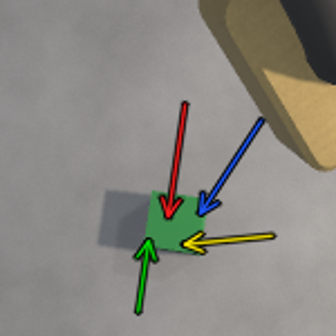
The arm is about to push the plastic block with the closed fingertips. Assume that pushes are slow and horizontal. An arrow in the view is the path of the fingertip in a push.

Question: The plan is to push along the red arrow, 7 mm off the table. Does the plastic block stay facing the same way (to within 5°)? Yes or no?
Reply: No
